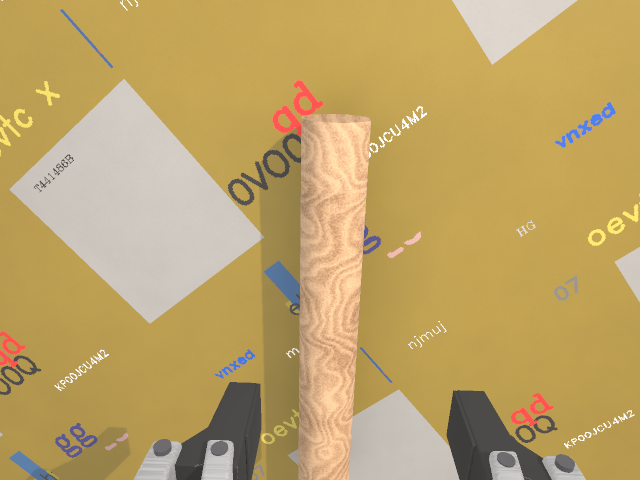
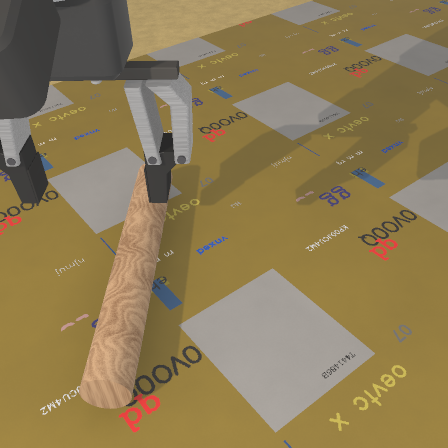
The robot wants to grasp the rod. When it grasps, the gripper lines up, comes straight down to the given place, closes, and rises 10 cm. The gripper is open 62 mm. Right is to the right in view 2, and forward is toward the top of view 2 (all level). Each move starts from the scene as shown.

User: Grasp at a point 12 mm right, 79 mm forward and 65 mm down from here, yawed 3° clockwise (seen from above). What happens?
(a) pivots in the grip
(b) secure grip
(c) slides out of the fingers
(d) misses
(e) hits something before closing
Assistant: c

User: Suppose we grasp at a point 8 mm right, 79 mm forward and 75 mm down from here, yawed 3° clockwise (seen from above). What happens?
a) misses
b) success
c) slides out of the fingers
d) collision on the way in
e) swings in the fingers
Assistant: b

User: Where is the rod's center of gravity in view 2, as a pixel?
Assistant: [135, 262]

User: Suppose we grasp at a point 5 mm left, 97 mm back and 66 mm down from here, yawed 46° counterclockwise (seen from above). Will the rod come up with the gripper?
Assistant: No.

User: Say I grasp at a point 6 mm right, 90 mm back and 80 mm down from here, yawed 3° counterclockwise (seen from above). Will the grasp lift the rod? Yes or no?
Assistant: Yes

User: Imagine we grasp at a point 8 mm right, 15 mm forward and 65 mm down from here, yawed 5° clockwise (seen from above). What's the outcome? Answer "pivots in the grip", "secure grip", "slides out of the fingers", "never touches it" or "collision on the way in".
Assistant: slides out of the fingers

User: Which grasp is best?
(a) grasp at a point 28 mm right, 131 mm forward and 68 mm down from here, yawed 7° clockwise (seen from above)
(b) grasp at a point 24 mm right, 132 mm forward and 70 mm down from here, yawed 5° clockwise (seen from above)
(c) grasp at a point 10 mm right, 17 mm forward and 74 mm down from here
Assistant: (c)

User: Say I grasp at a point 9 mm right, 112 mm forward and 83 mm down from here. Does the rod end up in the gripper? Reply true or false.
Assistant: true

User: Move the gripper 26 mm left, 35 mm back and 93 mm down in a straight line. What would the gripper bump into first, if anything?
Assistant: The rod

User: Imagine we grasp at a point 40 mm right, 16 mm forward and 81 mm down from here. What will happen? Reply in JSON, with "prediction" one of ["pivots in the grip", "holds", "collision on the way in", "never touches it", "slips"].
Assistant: {"prediction": "collision on the way in"}

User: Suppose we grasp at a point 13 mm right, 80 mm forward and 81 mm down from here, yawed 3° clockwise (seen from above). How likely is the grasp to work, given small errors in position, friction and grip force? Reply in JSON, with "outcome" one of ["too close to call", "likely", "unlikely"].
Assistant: {"outcome": "likely"}
